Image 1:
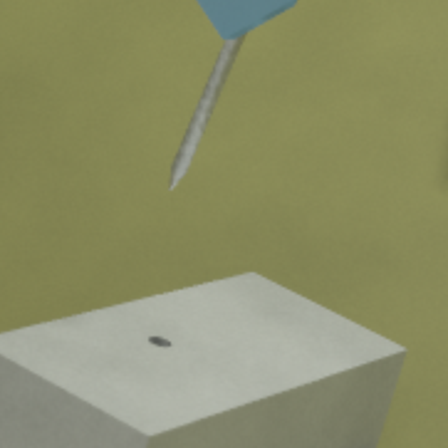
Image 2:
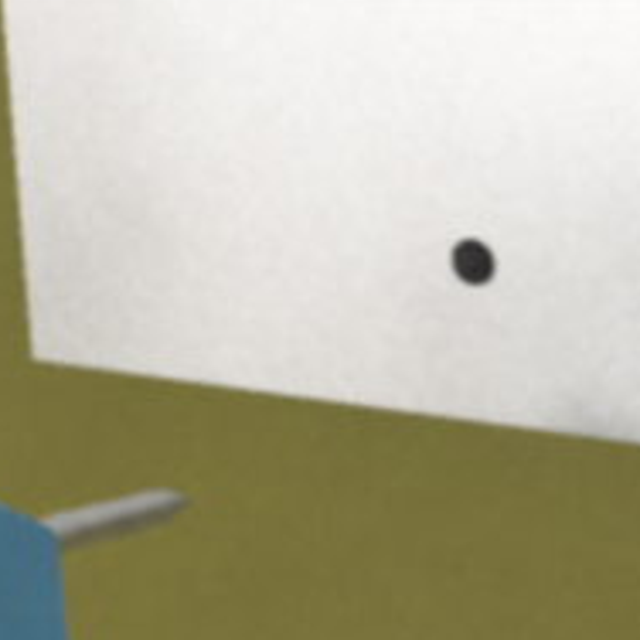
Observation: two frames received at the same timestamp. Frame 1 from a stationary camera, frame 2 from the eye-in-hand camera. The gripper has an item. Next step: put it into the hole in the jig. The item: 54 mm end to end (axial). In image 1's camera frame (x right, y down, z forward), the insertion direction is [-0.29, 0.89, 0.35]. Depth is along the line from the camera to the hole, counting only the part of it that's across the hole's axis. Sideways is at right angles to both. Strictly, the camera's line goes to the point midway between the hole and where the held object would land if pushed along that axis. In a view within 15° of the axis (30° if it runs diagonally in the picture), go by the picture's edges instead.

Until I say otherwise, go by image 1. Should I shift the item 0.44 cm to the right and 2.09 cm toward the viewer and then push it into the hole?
Not yet. Tilt the item's tail end 7.7 deg to the left and 5.1 deg away from the viewer, pivoting on its tip. Then make that move, and slide it straight in.
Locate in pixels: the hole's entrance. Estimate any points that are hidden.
(159, 341)
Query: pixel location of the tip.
(170, 189)
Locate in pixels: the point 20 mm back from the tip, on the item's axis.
(217, 78)
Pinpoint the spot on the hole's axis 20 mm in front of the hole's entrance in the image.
(192, 219)
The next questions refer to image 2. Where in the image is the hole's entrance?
(473, 262)
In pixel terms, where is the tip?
(188, 499)
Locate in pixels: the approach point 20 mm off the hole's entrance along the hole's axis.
(337, 330)
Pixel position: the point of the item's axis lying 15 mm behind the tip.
(65, 532)
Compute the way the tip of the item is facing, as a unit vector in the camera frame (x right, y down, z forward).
[0.65, 0.05, 0.76]
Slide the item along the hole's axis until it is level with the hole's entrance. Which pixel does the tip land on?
(305, 434)
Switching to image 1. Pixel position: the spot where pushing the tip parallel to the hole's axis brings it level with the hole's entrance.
(144, 287)
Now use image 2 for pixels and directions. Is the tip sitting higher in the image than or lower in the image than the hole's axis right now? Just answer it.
Lower
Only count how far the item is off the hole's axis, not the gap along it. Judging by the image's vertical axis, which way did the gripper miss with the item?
Down
